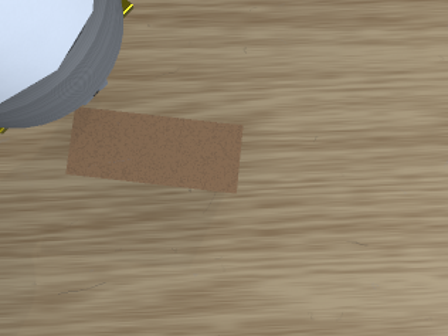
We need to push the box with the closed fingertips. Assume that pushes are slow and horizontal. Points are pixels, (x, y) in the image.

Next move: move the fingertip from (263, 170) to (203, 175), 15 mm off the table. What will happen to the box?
It slides, and turns clockwise by about 20° (seen from above).

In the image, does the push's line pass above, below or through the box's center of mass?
Below it

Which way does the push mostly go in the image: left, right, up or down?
left
